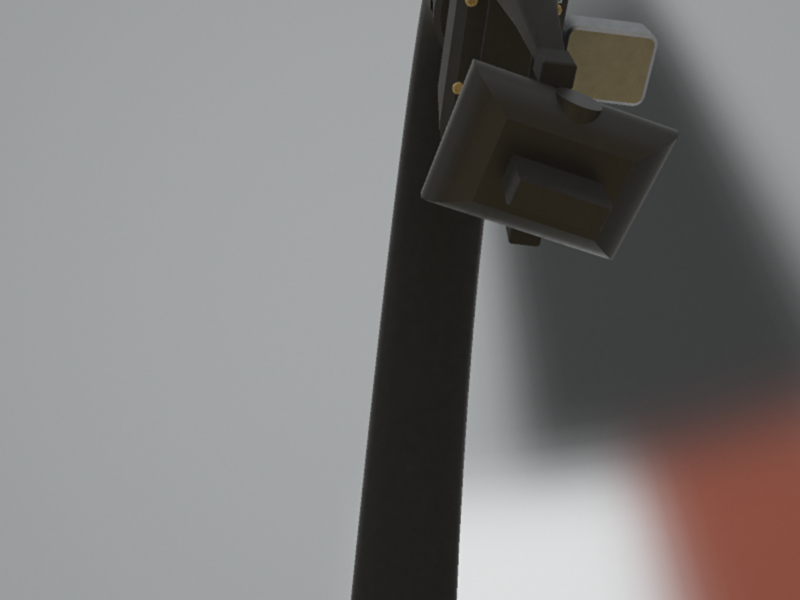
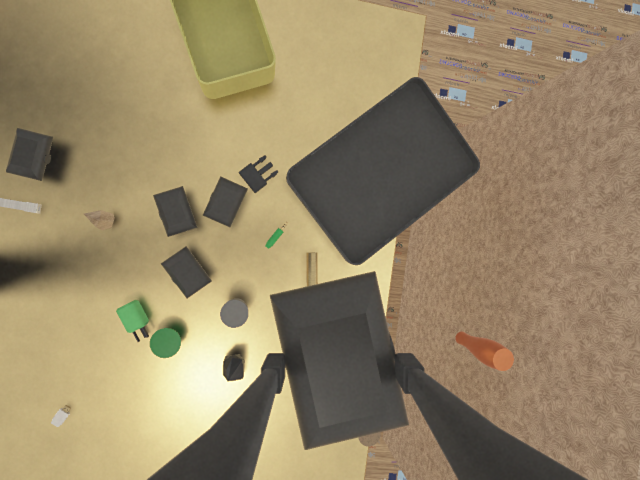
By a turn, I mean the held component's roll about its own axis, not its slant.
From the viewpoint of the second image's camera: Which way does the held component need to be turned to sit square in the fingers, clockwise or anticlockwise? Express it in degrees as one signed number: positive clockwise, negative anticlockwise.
12
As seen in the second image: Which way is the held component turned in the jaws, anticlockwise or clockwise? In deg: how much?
anticlockwise, 12°
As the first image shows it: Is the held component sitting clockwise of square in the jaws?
yes
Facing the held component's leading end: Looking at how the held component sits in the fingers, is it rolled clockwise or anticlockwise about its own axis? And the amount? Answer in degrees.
clockwise, 12°
